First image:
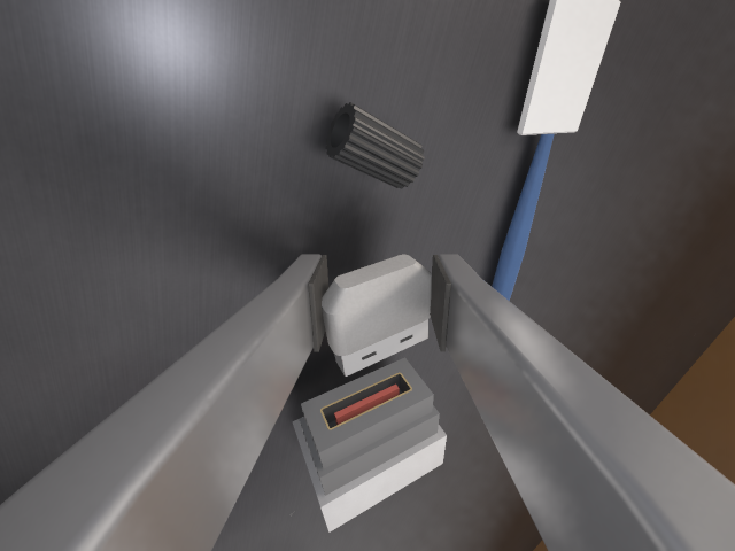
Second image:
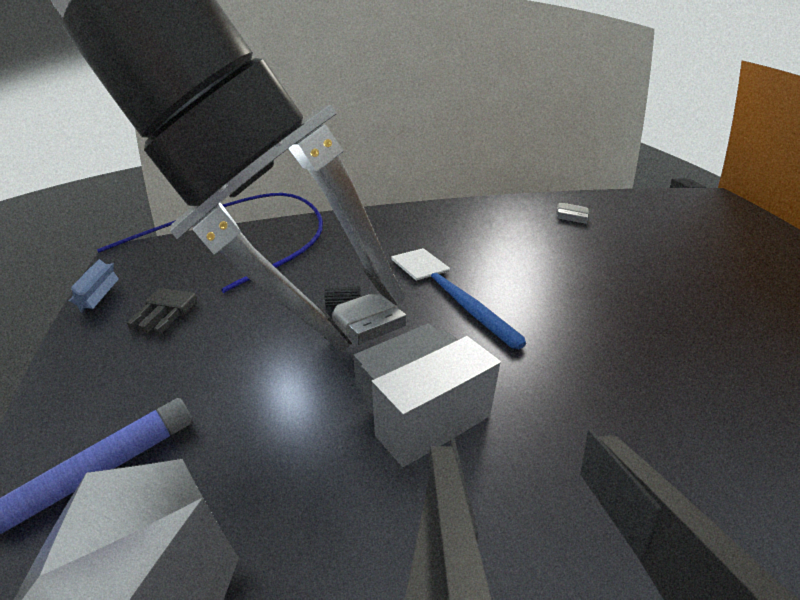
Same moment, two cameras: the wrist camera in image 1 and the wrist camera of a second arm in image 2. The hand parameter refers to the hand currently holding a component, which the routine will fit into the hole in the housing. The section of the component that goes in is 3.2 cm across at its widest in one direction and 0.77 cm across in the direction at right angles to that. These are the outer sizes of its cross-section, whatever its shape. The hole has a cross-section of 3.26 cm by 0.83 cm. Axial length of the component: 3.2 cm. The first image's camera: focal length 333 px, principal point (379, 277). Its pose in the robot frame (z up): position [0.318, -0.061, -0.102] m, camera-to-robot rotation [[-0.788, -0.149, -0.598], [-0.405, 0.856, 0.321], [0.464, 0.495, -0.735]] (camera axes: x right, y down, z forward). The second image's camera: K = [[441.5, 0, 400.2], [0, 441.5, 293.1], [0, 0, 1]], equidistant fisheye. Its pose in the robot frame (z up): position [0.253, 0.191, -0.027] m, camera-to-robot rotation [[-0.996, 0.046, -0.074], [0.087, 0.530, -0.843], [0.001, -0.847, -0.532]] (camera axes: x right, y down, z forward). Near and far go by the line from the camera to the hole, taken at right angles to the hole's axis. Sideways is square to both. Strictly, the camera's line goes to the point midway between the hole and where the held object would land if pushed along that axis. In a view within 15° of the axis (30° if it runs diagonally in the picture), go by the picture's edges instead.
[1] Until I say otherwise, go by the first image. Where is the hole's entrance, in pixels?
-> (367, 399)
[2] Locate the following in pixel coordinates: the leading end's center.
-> (383, 349)
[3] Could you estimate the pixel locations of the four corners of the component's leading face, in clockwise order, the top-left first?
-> (336, 361), (416, 326), (428, 338), (345, 377)
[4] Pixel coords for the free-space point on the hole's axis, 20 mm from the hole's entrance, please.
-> (363, 362)
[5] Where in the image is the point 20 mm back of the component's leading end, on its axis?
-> (379, 303)
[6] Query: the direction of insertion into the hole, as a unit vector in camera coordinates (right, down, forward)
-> [0.04, 0.82, 0.58]
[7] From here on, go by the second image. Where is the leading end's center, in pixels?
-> (383, 329)
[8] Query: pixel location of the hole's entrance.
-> (392, 354)
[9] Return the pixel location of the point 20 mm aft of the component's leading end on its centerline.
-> (364, 313)
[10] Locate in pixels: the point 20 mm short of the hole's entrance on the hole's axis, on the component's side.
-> (371, 334)
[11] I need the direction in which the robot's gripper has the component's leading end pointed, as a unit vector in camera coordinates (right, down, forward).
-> [0.58, 0.40, -0.71]
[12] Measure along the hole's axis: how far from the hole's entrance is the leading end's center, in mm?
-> 21.3 mm
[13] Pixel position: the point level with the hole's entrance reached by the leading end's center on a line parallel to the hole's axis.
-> (405, 349)
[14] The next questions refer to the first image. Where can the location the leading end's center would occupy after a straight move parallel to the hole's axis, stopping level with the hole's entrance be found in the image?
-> (385, 388)
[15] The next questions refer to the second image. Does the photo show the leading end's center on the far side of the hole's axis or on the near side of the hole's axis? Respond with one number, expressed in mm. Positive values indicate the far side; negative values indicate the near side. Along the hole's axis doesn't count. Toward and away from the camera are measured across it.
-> 5.1
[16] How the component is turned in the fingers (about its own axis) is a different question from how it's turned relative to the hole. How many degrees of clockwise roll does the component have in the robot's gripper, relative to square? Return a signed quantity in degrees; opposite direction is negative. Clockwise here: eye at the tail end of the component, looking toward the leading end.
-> -29
